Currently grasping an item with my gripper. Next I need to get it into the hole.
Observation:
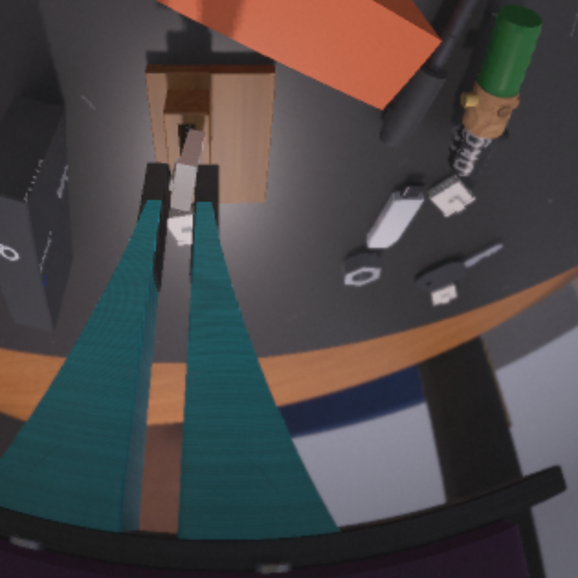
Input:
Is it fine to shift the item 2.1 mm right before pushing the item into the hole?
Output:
No. That move goes the wrong way. Tilt the item's rear end 6.2 degrees right and 13.5 degrees to the far side, pivoting on its leading end. Turn it 8.8 degrees counterclockwise, as seen from its rear end. Shift the item 2.1 mm left. Then guide it straight in.
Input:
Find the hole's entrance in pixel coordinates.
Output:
(187, 141)
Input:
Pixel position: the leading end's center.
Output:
(194, 149)
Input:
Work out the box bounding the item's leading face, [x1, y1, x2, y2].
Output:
[183, 128, 205, 169]
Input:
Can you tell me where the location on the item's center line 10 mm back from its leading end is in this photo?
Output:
(189, 168)
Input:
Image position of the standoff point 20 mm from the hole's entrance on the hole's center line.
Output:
(182, 194)
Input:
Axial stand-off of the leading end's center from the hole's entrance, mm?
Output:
3.2 mm
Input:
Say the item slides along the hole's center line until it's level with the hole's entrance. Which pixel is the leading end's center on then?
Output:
(195, 141)
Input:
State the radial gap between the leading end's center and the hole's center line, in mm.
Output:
2.1
